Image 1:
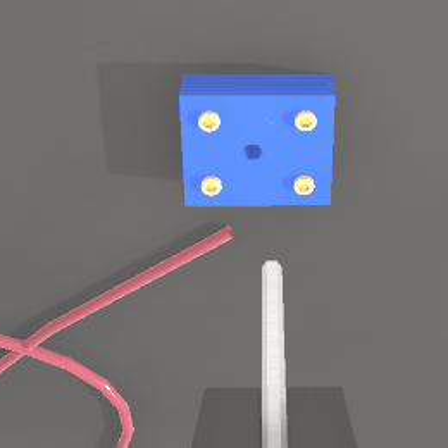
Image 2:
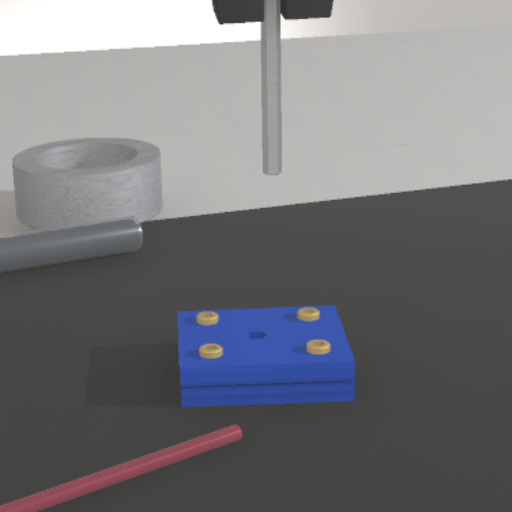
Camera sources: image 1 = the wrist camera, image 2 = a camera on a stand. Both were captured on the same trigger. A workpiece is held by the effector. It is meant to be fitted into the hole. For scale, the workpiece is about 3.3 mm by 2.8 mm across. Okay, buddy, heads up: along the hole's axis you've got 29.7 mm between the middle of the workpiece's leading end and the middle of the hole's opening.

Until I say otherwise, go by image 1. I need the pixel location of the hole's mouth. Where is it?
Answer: x=252, y=152
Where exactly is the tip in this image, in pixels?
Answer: x=271, y=266
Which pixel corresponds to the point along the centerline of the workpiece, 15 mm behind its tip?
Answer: x=272, y=346
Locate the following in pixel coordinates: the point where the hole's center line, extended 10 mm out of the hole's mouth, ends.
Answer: x=252, y=186
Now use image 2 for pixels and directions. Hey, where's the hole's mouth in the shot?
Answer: x=255, y=335
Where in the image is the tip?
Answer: x=272, y=173
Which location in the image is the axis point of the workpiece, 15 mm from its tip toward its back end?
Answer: x=271, y=86
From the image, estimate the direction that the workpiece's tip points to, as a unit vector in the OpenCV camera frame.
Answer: [0.07, 0.92, 0.38]
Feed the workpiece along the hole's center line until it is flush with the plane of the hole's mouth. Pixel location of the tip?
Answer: x=273, y=333
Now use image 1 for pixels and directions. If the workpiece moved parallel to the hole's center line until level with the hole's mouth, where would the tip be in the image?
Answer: x=269, y=151
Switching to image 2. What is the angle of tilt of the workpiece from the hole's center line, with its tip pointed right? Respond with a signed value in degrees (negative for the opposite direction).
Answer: 0.3
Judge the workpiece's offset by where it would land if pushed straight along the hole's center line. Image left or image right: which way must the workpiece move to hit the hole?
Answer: Image left
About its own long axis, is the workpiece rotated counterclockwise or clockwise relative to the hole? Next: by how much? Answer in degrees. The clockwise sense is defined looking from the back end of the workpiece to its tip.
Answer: Unclear from this view: probably between 10.0 degrees clockwise and 20.0 degrees counterclockwise. A closer look or another angle would help.
